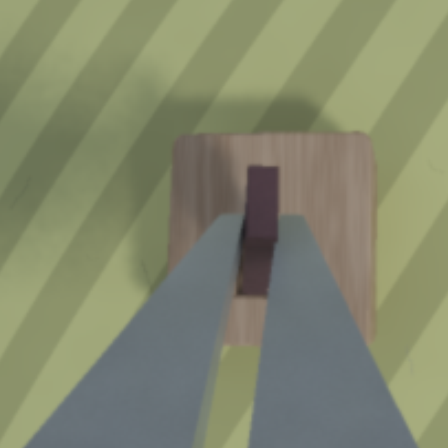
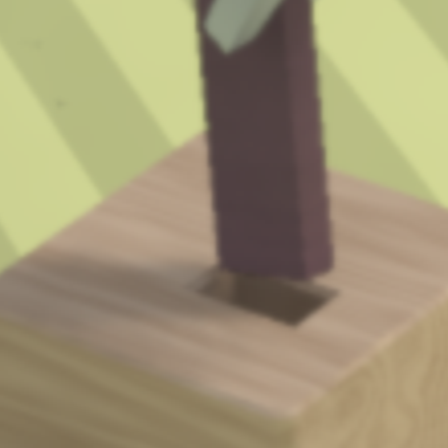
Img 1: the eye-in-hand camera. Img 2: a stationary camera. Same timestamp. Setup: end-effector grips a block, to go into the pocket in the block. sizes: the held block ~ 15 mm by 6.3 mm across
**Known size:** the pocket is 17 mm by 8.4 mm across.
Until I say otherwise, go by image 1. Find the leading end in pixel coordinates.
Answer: [255, 266]

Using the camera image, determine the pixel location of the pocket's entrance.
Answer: [251, 261]

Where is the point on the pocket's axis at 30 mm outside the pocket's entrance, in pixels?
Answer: [224, 249]

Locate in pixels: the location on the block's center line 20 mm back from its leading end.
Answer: [257, 243]

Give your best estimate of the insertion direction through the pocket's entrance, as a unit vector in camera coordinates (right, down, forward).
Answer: [0.09, 0.14, 0.99]

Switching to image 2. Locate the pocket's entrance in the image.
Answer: [262, 289]

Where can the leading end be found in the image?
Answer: [276, 271]

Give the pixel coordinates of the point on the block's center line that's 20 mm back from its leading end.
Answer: [263, 125]

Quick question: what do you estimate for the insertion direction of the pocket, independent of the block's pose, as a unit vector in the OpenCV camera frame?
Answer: [0.06, 0.81, 0.58]

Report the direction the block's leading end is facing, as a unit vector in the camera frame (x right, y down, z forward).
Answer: [0.07, 0.94, 0.33]

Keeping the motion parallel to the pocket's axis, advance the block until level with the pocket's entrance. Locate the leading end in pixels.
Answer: [277, 287]

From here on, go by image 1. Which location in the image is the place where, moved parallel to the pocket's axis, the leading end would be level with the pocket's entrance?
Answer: [257, 266]

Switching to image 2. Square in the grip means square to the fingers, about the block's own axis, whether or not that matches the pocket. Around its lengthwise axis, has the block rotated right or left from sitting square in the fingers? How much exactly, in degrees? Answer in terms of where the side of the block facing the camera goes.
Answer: 1° right

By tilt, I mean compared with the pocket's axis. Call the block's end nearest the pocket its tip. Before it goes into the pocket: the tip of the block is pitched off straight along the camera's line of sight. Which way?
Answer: Toward the lens

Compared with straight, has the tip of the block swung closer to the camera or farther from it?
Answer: closer

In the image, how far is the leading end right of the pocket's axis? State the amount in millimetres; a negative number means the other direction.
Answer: 2.1

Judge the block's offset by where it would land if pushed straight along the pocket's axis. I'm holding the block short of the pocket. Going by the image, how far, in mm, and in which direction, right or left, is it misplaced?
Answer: 2.1 mm, right

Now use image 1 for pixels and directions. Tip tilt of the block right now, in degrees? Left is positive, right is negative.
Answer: +13°
